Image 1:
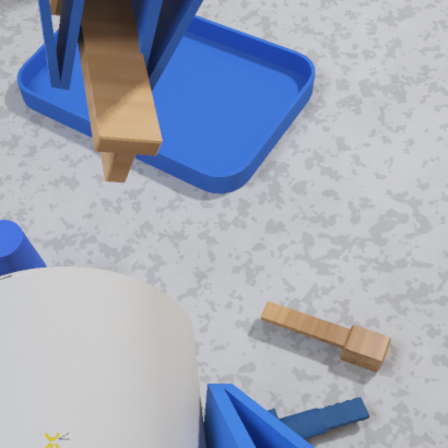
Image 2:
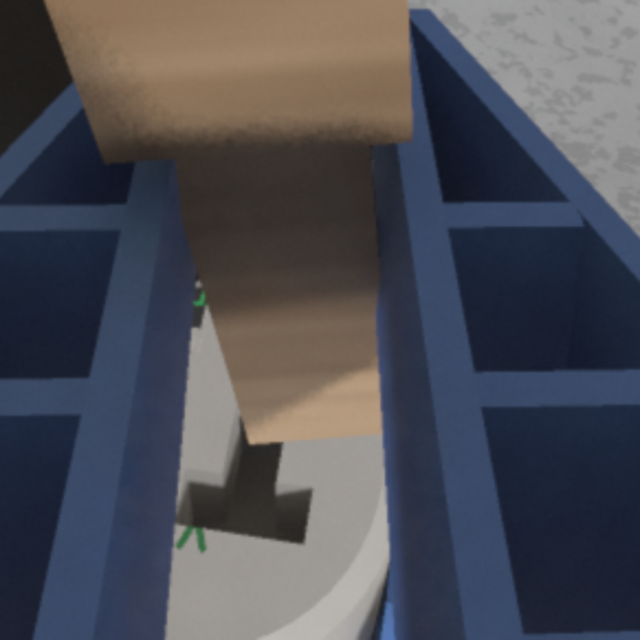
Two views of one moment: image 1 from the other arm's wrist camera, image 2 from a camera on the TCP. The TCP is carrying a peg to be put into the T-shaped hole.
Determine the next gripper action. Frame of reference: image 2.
Swing the peg's tail end 5° right, pivoting on its tip. Twist it 11° clockwise, as seen from its tail end. Shift the peg 5 mm left and 2 mm away from the camera. Then slide it straight in.
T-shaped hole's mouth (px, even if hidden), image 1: (91, 326)
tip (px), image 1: (123, 162)
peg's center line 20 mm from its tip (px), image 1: (107, 77)
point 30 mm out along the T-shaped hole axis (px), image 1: (87, 165)
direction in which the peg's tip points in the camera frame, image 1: [0.13, 0.85, -0.50]
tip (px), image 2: (319, 369)
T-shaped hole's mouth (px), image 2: (251, 465)
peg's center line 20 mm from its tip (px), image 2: (298, 248)
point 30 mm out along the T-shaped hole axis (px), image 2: (246, 336)
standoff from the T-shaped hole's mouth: 29 mm
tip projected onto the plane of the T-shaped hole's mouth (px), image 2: (311, 491)
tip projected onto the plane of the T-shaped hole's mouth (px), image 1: (133, 321)
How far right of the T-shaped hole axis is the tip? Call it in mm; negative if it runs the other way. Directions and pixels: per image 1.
6
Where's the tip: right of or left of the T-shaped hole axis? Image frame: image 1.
right
